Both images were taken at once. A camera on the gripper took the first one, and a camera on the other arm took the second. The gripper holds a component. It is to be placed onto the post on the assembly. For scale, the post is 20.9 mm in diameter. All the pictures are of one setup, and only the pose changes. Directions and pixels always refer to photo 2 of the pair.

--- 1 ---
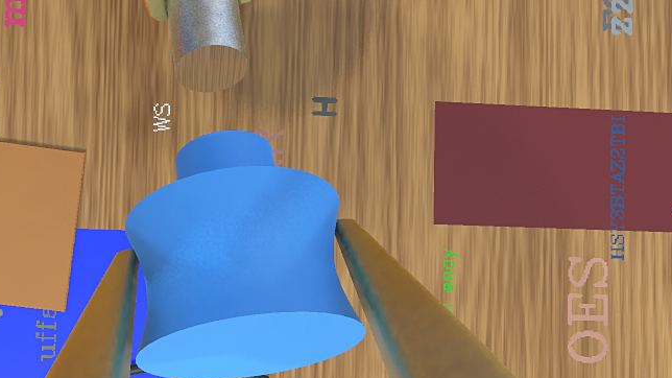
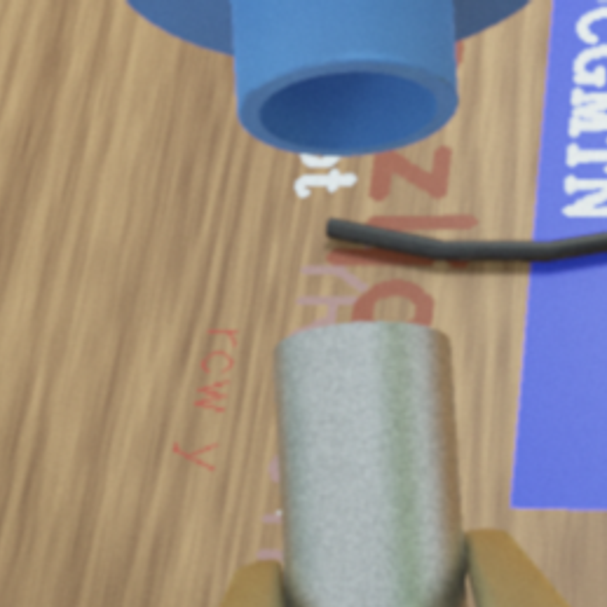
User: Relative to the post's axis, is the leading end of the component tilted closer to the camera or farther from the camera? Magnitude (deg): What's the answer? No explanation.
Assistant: 0°

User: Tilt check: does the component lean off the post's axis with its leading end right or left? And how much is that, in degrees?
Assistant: 0°

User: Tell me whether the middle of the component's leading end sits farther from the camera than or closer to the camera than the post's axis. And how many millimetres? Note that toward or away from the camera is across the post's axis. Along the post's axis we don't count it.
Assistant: 0.0 mm
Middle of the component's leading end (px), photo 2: x=348, y=112
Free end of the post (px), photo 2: x=361, y=348
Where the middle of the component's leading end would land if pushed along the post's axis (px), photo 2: x=361, y=348

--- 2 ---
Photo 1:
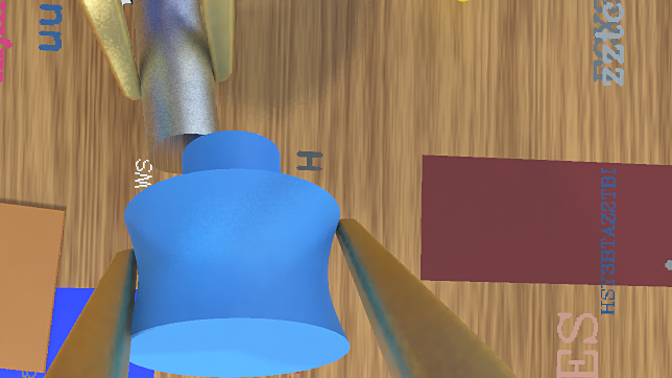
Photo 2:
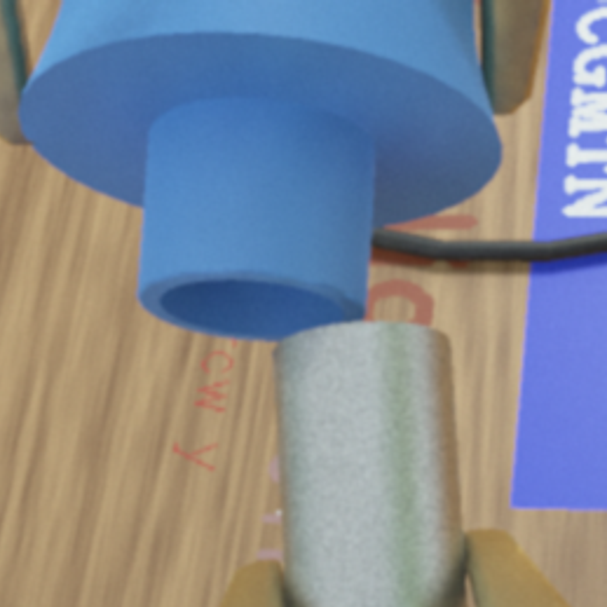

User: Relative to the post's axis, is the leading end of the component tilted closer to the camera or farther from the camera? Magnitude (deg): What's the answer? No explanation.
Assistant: 0°

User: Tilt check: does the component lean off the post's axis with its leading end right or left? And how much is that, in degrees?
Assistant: 6° left

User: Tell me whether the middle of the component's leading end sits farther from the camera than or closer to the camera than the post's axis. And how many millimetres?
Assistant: 2.7 mm closer
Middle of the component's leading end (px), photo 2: x=252, y=309
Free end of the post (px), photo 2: x=361, y=348
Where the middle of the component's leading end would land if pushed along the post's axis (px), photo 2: x=254, y=347

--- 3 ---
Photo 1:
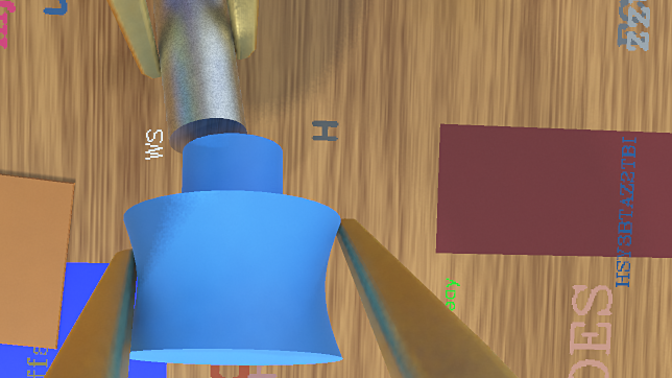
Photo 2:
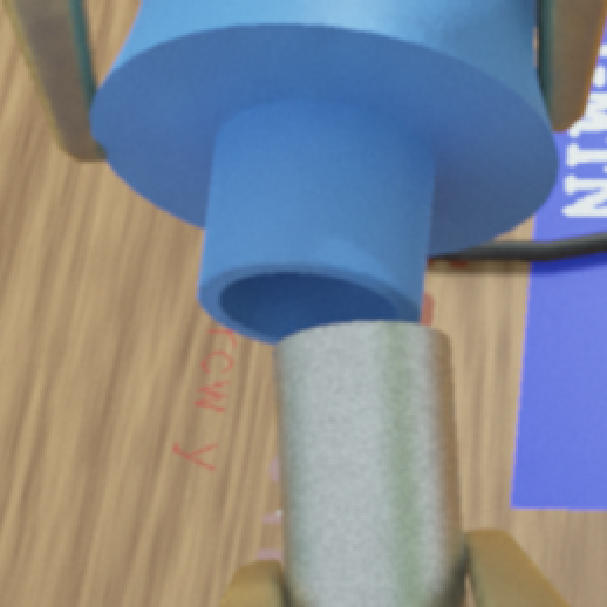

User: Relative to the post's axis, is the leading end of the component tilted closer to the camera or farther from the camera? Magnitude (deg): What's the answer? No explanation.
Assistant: 5° closer

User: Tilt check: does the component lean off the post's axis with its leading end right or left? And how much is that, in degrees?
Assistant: 9° left

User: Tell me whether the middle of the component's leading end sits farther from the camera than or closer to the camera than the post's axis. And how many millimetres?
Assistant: 0.2 mm farther
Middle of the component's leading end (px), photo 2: x=309, y=310
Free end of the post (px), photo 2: x=361, y=348
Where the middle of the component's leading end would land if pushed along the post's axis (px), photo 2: x=311, y=352

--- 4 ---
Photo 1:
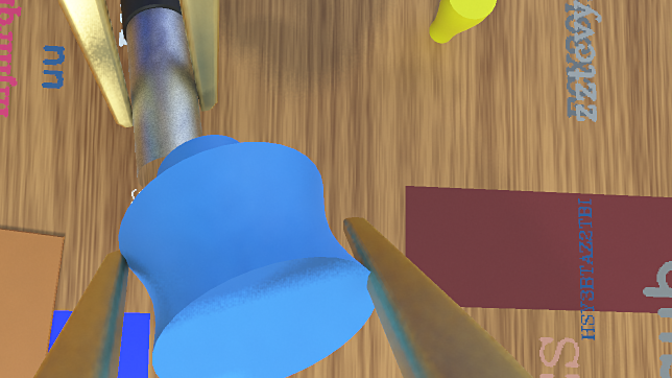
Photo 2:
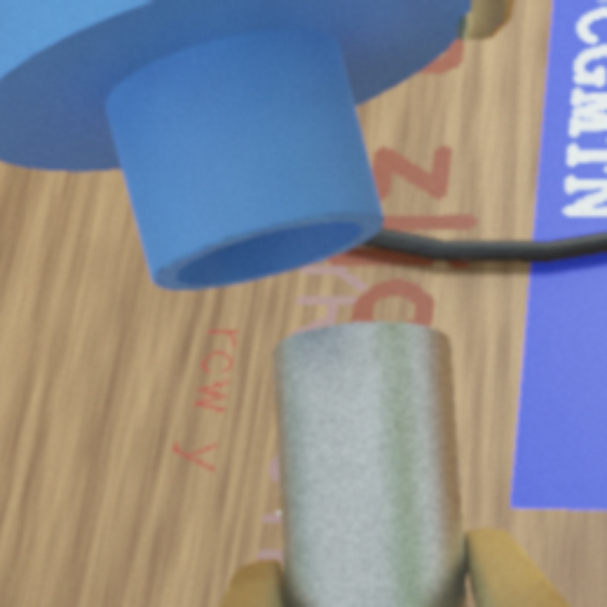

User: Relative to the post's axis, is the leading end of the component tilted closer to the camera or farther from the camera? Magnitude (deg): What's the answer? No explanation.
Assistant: 8° farther

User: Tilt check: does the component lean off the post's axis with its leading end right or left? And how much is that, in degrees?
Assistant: 12° right

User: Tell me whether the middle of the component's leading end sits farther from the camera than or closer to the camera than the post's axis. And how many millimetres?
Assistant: 12.1 mm closer
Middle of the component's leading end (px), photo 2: x=269, y=254
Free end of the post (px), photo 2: x=361, y=348
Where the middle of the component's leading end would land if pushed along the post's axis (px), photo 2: x=272, y=322

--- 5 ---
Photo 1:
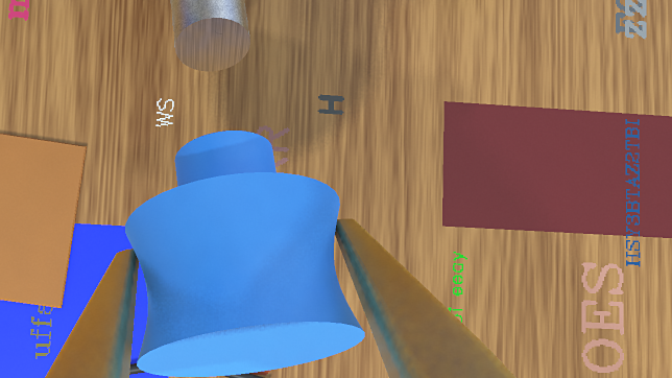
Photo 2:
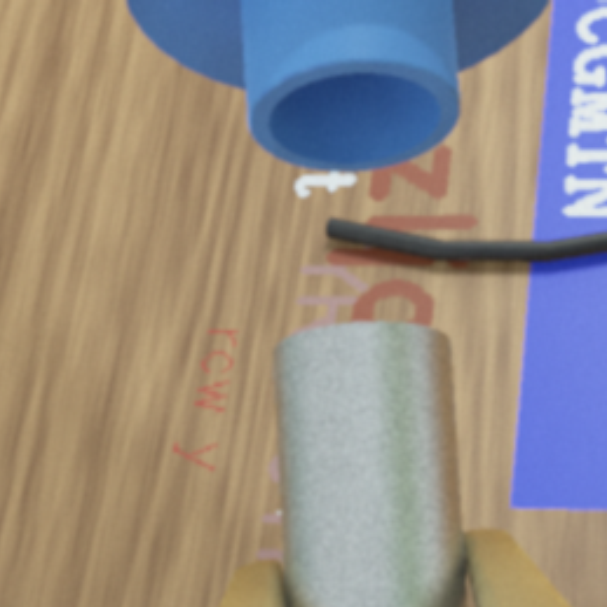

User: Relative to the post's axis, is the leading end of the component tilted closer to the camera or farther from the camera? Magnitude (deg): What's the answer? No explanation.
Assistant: 6° closer

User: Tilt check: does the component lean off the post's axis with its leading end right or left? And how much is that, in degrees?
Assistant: 1° right

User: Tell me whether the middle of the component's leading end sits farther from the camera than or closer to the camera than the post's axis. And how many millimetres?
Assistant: 7.3 mm farther
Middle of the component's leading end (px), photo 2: x=354, y=120
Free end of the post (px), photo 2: x=361, y=348
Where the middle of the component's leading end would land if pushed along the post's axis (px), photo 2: x=369, y=365
